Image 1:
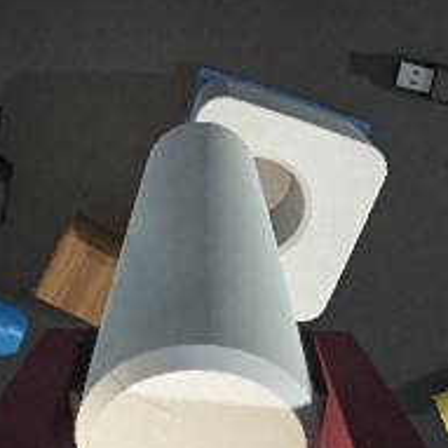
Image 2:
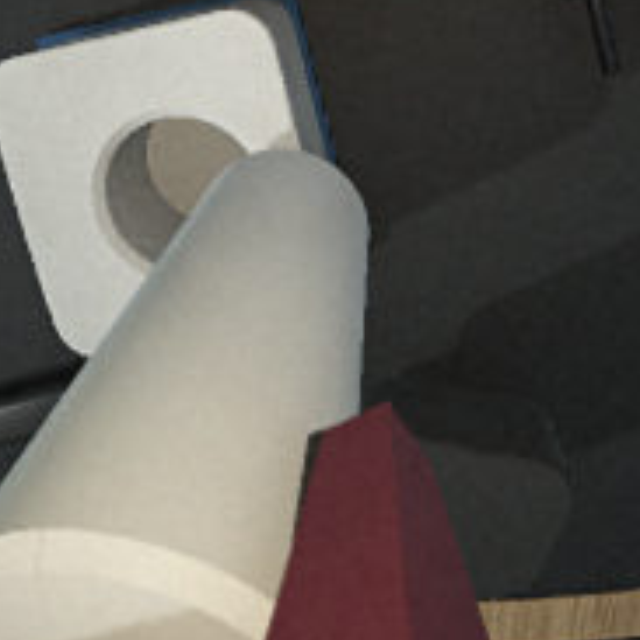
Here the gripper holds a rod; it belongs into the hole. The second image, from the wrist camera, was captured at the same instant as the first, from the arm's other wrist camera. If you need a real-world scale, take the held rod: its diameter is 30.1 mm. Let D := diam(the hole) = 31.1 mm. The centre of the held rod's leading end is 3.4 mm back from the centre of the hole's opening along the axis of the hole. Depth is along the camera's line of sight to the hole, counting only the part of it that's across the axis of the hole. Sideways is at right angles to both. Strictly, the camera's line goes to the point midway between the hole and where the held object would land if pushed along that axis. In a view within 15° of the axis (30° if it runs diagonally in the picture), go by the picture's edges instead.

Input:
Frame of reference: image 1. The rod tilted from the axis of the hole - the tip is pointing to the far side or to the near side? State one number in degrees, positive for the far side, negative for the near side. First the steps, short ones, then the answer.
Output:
If it were straight, the rod would be seen about 17° from end-on
It's seen about 17° from end-on
Its back end leans 17 - 17 = 0°
Answer: 0
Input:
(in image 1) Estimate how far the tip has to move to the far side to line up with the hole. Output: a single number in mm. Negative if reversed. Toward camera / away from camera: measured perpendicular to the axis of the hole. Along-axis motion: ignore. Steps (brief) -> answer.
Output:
Image 1: tip at (201, 171), hole at (253, 209)
Image 2: tip at (284, 226), hole at (181, 200)
Let g be the gap along the axis, d the offset away from image 1's camera, and s the offset to the right in image 1
s ≈ -13.6 mm
In image 1 it looks -13.4 mm out along the axis: 0.37 g + 0.92 d + 0.1 s = -13.4
In image 2 it looks -7.5 mm out along the axis: 0.36 g - 0.24 d + 0.9 s = -7.5
Solving: g = 3.5 mm, d = -14.5 mm
Answer: 14.5
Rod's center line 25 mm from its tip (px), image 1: (200, 202)
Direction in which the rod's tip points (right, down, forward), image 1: [0.01, -0.60, 0.80]
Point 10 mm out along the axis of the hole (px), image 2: (168, 216)
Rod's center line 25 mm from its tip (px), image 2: (267, 277)
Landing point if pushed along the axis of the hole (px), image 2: (286, 220)
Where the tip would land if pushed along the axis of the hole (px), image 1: (201, 168)
